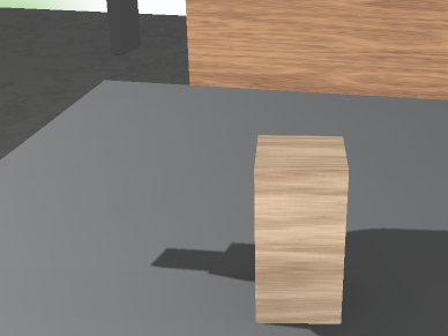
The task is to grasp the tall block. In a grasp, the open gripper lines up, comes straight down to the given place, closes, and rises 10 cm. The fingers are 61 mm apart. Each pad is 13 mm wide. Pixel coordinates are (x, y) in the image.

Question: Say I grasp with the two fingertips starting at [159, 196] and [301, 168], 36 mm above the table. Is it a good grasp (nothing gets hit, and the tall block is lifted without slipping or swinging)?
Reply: No
